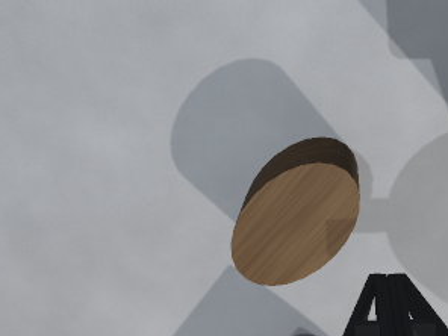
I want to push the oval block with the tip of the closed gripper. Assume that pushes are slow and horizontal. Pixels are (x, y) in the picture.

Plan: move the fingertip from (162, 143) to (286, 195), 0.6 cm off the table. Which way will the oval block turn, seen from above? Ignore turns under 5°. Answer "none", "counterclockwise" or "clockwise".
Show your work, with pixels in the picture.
In the picture, it goes mostly right.
The center of mass is at (297, 209). Projected to the push's height, it's at (298, 200).
The push's line passes through the center of mass.
Pushing right, through the center of mass, slides it with almost no turn.
Answer: none
